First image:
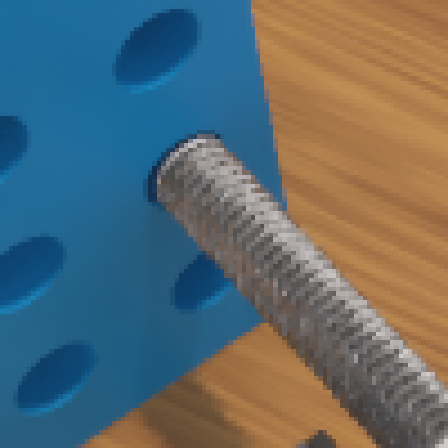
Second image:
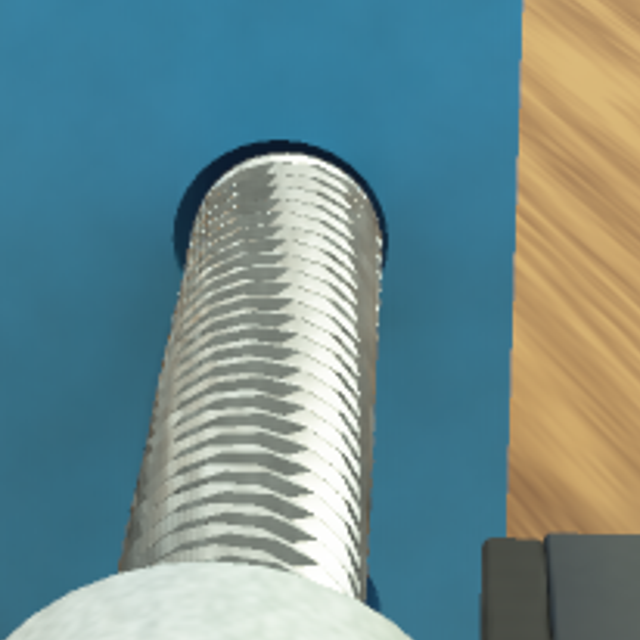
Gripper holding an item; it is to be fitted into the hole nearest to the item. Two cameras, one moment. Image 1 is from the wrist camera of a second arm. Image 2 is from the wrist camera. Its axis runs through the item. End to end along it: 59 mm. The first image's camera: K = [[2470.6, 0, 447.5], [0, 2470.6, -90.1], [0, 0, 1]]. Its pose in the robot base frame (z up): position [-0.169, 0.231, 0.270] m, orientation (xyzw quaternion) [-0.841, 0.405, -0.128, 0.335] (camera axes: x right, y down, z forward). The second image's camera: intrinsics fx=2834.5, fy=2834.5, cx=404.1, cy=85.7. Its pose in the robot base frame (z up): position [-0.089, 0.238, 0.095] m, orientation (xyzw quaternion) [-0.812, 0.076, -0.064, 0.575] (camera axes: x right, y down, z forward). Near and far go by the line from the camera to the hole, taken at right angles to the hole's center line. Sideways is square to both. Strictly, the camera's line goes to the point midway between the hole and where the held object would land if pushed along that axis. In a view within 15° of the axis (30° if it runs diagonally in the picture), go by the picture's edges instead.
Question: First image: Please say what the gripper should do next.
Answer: It's lined up and straight, so push it straight in.
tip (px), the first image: (188, 168)
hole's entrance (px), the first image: (185, 170)
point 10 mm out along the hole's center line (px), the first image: (234, 224)
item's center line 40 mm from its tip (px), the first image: (397, 399)
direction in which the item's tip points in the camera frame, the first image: [-0.62, -0.56, 0.55]
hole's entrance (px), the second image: (280, 240)
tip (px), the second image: (287, 237)
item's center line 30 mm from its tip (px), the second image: (251, 511)
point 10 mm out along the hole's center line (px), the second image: (269, 319)
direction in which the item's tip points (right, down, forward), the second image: [0.01, -0.33, 0.94]
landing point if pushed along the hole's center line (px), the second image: (287, 236)
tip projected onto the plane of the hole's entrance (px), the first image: (187, 167)
